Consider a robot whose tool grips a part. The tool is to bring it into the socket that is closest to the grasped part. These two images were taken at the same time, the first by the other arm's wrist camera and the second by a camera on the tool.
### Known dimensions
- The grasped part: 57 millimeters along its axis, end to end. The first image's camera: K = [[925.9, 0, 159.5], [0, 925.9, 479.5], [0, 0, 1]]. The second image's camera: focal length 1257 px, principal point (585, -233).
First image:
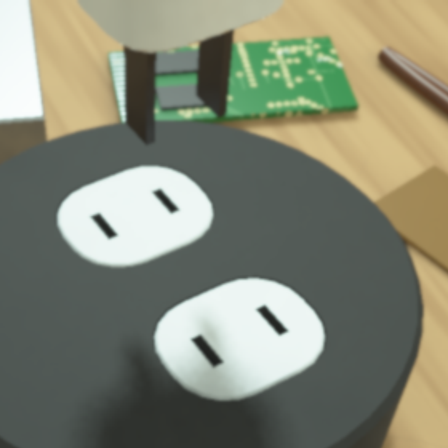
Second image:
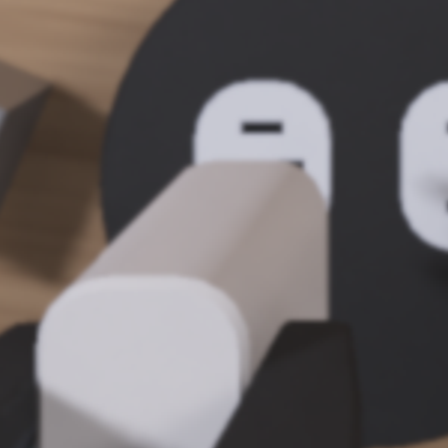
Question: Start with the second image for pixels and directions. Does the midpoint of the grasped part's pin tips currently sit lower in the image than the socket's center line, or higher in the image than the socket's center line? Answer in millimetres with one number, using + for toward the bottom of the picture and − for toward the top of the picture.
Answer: -2

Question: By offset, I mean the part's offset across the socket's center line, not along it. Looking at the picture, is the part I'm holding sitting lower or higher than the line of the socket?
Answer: higher

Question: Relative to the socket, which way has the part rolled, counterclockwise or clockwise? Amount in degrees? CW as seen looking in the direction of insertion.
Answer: 0°
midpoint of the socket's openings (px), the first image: (135, 213)
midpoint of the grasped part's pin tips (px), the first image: (175, 120)
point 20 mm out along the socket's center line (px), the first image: (134, 115)
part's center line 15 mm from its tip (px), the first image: (179, 26)
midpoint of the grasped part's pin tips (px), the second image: (283, 209)
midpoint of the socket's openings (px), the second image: (262, 167)
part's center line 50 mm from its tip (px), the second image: (164, 384)
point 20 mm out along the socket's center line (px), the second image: (226, 211)
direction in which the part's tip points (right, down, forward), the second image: [0.00, 0.00, 1.00]
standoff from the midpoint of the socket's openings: 24 mm
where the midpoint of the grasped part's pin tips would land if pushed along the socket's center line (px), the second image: (319, 156)
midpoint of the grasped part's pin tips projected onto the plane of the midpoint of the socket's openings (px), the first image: (170, 241)
